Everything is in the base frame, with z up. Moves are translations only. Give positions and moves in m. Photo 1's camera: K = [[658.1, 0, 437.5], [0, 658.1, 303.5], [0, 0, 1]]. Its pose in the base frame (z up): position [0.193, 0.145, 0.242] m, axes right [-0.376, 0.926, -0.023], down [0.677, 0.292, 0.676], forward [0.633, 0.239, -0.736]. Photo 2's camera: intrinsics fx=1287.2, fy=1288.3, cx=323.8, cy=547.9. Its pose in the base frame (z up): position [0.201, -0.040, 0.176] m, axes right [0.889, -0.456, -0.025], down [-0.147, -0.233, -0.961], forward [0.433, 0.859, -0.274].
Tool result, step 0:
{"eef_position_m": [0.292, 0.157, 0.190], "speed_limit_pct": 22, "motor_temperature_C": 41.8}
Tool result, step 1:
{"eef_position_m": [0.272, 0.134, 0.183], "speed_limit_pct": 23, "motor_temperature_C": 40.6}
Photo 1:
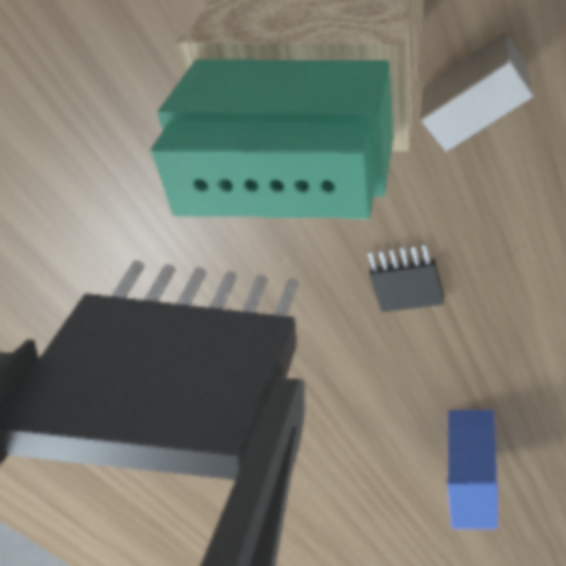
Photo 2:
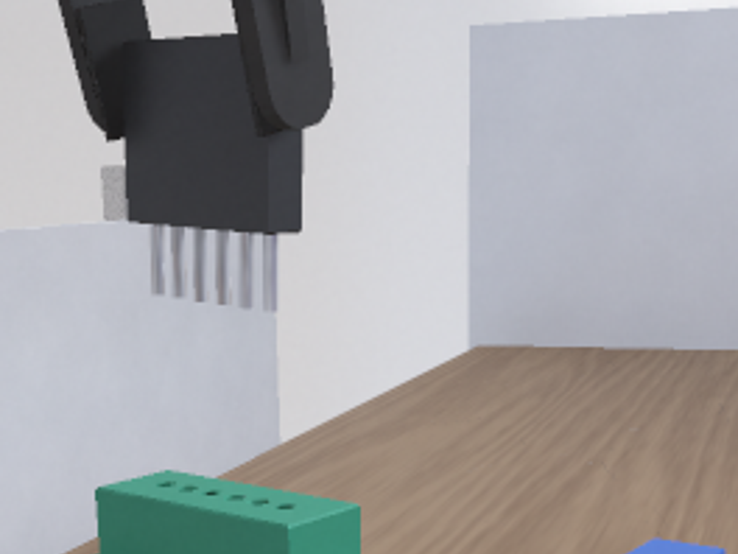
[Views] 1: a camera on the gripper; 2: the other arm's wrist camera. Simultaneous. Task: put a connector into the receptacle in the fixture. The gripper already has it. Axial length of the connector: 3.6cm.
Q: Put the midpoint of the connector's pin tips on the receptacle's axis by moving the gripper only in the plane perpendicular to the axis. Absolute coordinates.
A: [0.273, 0.136, 0.183]
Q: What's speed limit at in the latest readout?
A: 23%
